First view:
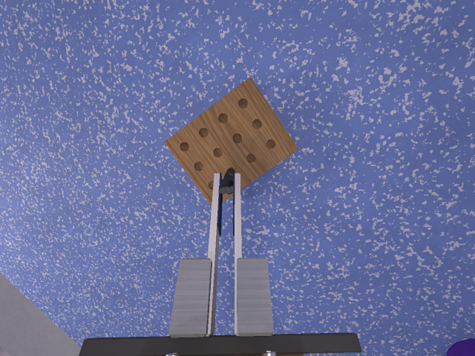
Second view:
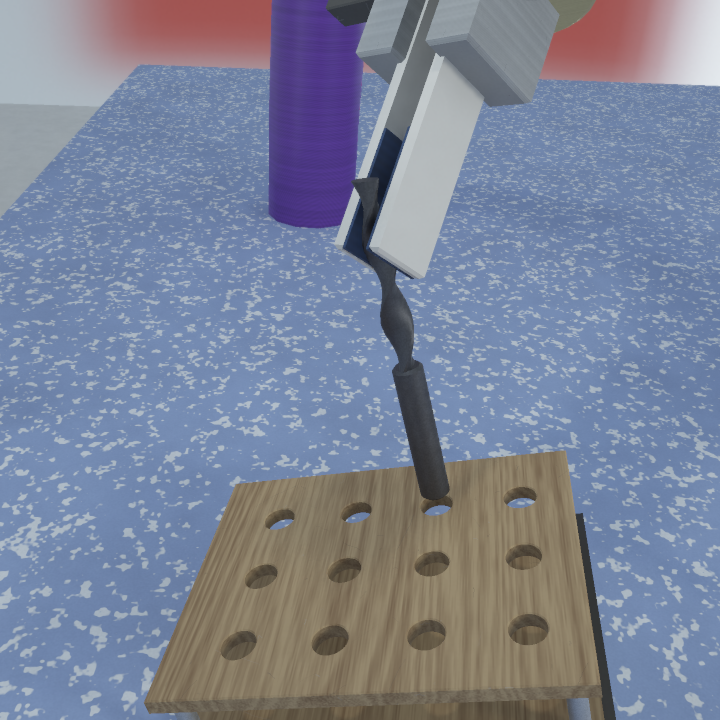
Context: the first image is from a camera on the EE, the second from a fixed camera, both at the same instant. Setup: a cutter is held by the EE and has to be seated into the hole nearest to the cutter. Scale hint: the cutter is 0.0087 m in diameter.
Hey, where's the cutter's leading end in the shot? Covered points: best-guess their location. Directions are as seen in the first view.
(230, 172)

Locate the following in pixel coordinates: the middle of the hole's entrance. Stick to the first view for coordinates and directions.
(231, 171)

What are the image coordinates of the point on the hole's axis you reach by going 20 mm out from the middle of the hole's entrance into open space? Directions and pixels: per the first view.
(230, 173)

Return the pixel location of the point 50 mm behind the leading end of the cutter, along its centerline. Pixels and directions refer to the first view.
(228, 179)

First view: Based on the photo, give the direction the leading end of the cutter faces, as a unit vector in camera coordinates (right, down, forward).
[-0.02, -0.16, 0.99]

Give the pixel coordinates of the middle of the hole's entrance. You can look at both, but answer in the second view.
(436, 504)

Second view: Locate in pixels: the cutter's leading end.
(435, 493)

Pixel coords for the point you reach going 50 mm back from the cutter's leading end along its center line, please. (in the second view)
(401, 340)

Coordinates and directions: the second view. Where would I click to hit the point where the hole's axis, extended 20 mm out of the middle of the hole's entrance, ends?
(423, 449)

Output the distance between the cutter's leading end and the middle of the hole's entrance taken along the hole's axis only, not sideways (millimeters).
5 mm

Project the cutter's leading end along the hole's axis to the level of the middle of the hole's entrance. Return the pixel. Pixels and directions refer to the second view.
(438, 505)

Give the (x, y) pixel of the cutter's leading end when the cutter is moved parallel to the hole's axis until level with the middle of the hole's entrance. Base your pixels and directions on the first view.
(230, 171)

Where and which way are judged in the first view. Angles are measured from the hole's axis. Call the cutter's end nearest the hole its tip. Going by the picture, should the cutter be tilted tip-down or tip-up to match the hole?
tip-down

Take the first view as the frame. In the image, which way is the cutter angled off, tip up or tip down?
Tip up

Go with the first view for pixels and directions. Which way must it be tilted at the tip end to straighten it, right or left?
right

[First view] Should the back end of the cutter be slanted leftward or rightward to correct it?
It should be slanted leftward.
